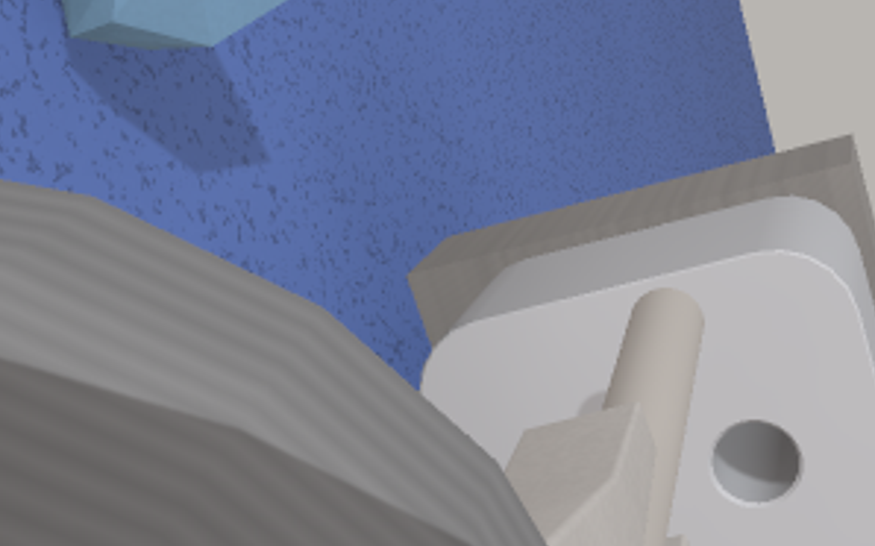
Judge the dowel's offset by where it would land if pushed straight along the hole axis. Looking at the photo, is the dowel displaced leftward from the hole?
Yes

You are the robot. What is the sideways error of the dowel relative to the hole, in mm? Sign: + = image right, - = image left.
-15.1 mm

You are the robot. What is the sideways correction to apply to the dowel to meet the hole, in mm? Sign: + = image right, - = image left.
+15.1 mm

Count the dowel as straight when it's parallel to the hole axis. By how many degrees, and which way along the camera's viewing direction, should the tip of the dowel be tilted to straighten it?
4.7° away from the camera

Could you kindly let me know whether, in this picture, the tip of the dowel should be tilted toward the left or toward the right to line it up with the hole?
The tip should be tilted toward the right.

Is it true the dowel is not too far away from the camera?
Yes
